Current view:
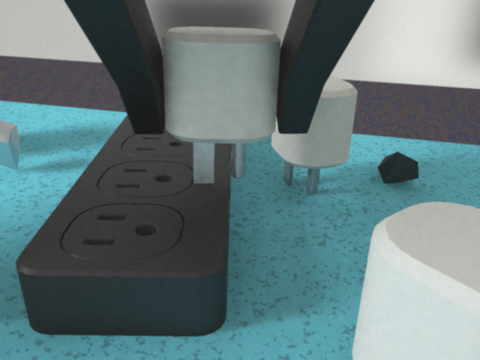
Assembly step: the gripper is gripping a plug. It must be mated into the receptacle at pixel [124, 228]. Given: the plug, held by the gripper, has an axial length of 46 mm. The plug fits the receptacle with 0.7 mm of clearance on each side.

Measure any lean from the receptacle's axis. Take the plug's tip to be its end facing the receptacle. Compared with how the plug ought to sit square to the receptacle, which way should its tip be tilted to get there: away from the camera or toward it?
Away from the camera
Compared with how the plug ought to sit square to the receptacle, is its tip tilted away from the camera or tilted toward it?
Toward it
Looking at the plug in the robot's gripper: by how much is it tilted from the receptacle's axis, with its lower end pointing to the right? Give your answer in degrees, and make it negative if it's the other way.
-1
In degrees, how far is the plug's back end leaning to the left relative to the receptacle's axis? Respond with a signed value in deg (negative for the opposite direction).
-1
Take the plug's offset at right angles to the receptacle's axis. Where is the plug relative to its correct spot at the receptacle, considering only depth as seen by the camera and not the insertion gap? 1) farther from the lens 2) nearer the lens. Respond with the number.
1
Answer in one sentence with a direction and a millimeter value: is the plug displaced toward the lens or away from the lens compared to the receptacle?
It is displaced 25.0 mm away from the lens.
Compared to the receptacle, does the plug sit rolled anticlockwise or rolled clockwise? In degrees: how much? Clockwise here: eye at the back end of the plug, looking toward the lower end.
Anticlockwise, 2°
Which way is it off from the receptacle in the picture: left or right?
Right
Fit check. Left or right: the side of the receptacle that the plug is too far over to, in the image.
Right
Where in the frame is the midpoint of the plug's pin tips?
[220, 175]
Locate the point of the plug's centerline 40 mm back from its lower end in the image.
[221, 50]
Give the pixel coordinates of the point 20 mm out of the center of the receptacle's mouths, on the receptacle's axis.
[117, 161]
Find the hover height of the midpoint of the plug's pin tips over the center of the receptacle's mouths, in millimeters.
3.2 mm
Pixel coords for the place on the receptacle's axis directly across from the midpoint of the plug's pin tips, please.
[123, 218]
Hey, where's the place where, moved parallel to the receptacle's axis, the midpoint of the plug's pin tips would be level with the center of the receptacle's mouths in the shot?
[220, 184]
